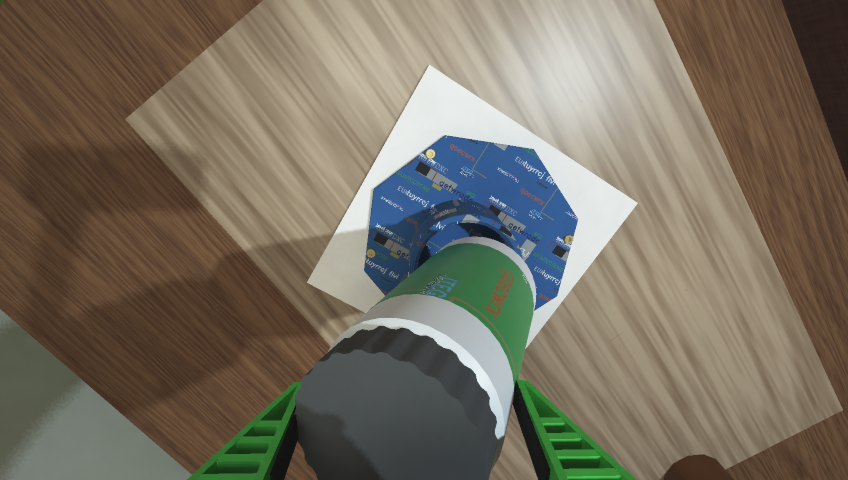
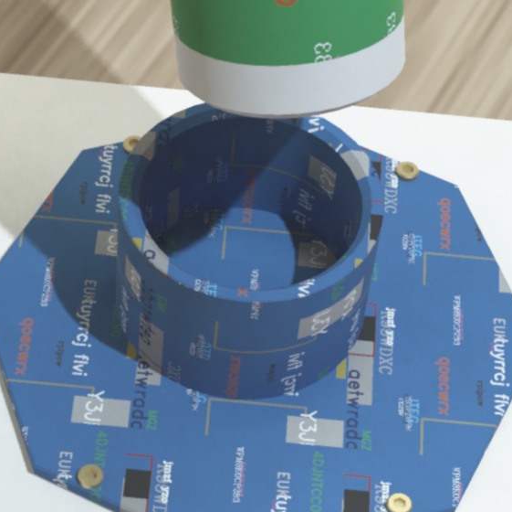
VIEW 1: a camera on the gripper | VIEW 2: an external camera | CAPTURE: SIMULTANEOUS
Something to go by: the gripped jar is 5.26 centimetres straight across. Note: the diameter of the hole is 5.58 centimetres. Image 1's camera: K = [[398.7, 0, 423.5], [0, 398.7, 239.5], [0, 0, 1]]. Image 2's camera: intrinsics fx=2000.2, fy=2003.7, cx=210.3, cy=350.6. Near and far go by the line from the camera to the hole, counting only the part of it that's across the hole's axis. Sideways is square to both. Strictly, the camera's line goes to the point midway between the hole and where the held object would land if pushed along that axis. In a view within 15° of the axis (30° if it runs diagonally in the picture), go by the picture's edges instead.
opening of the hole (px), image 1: (466, 270)
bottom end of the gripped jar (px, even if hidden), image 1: (478, 289)
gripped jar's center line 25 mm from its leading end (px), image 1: (465, 311)
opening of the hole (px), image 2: (251, 195)
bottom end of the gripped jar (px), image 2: (291, 69)
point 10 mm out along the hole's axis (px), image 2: (254, 168)
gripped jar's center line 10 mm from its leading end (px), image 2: (288, 29)
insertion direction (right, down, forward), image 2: [-0.05, 0.58, 0.81]
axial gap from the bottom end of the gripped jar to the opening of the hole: 0.0419 m
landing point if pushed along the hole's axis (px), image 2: (276, 187)
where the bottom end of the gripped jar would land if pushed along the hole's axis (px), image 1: (467, 259)
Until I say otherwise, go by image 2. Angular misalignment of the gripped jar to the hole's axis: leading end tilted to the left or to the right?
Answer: right
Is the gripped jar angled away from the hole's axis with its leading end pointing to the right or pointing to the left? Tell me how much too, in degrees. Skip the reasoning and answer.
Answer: right, 9 degrees
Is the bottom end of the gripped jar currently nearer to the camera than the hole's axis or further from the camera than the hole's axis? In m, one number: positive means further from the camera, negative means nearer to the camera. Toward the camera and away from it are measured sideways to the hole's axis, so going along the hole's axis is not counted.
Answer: 0.0034
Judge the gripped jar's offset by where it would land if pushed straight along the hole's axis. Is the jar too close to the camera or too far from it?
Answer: Too far
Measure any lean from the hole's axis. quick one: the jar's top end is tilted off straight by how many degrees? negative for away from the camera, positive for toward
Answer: -20°
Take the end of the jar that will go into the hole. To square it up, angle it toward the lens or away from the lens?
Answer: Away from the lens
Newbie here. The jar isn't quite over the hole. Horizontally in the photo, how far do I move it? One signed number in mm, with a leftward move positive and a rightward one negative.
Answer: +5.9 mm
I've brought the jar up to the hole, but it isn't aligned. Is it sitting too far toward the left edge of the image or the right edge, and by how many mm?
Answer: The right edge, 5.9 mm
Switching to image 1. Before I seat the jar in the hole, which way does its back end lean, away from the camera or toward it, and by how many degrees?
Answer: Toward the camera, by 10 degrees.
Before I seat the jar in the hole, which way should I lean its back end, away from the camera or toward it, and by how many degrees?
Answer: Away from the camera, by 10 degrees.
